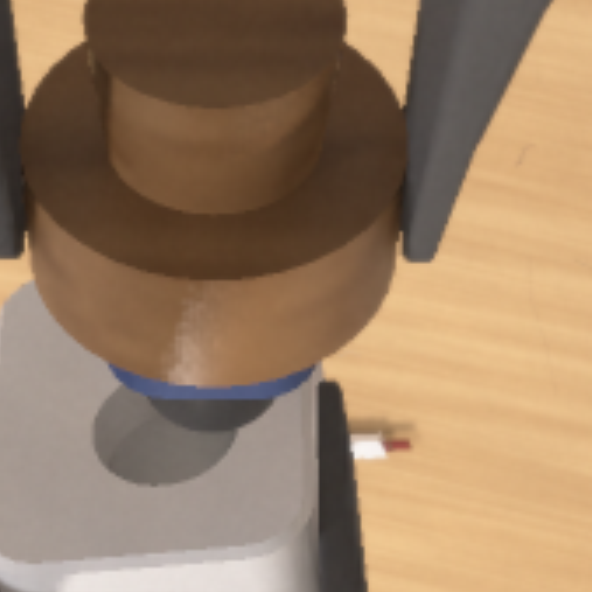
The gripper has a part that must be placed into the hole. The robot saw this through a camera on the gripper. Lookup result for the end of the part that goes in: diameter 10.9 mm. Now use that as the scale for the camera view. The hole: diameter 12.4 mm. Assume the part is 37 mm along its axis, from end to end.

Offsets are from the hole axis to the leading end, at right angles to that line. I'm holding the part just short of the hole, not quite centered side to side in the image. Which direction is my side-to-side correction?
Leftward.
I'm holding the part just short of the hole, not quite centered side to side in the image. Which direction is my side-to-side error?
Rightward.
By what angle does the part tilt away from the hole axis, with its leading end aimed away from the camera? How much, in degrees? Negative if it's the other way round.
2
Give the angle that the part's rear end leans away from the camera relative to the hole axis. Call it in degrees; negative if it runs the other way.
-2
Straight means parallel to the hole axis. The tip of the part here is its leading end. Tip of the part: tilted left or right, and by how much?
Left by 9°
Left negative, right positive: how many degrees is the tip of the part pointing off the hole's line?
-9°
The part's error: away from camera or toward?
Toward the camera.
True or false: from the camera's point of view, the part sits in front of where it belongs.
True
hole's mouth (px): x=165, y=425
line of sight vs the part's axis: 39 deg
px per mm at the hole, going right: 12.1
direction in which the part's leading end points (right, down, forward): [0.01, 0.61, 0.79]
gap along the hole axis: 9 mm
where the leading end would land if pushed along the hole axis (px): x=228, y=446
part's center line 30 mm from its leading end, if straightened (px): x=139, y=100
